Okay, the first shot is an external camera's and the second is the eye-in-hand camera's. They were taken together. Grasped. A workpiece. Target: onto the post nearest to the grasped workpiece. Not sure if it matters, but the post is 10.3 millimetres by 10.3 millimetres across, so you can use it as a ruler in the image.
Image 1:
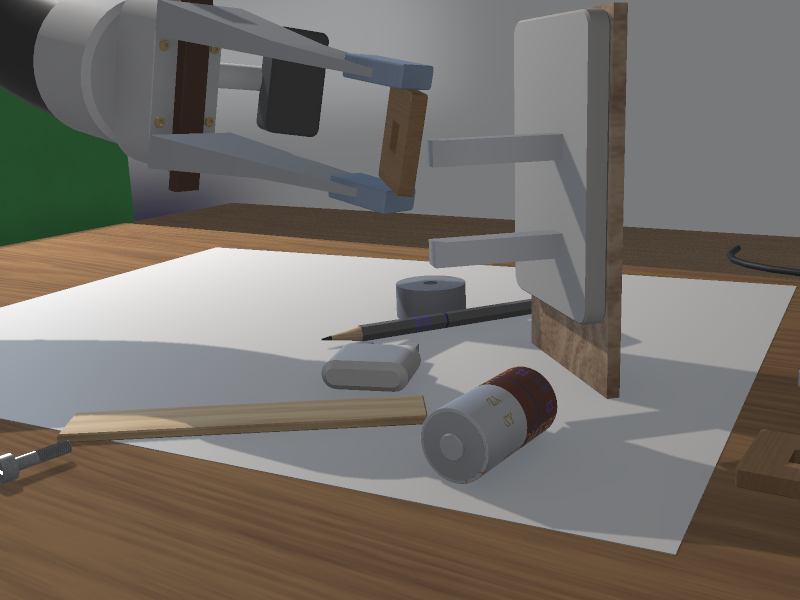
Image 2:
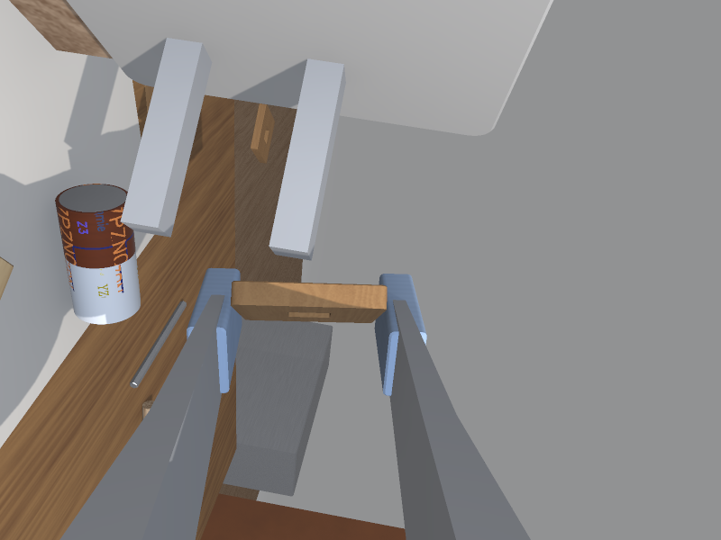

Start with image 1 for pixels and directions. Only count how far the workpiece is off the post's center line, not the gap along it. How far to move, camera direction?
5.5 mm away from the camera.
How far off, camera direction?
5.5 mm too close to the camera.
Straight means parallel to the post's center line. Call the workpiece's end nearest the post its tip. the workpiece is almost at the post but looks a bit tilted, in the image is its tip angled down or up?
its tip is angled down.
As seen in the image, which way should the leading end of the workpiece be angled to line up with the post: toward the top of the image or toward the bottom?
top
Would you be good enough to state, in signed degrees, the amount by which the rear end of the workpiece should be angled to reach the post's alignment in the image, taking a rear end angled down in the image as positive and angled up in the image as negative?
+9°
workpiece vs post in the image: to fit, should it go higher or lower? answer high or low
low
